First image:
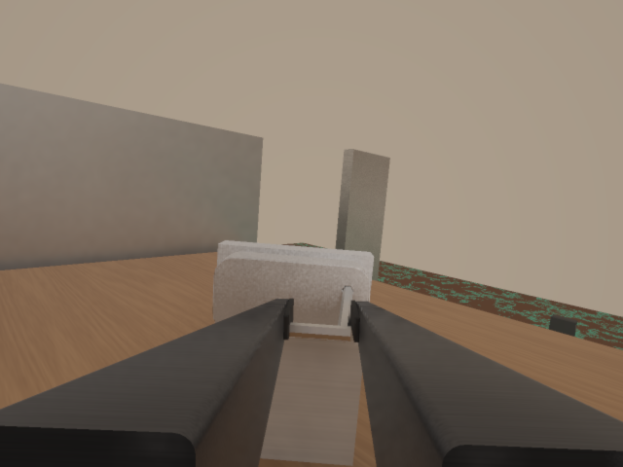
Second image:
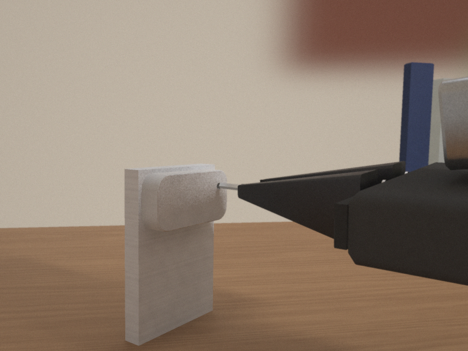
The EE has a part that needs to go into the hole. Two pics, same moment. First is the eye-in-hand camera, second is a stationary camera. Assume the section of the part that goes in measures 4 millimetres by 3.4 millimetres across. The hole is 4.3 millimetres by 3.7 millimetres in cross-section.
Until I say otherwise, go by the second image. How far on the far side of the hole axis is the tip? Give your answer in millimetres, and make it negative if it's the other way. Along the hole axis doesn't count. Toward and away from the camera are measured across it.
-0.1
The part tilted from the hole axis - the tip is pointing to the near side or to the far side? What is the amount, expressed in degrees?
6° to the far side
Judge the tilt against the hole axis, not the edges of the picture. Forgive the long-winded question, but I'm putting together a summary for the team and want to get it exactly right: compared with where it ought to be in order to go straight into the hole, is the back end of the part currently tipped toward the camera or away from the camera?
Toward
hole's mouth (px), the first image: (347,290)
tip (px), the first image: (347,290)
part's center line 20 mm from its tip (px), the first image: (346,306)
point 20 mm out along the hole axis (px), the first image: (351,306)
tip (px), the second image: (220,185)
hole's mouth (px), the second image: (219,186)
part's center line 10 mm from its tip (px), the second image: (232,186)
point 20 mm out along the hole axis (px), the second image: (244,188)
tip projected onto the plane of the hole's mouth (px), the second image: (219,185)
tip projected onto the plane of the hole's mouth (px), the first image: (347,289)
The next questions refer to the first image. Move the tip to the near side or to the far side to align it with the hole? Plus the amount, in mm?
0.5 mm to the far side
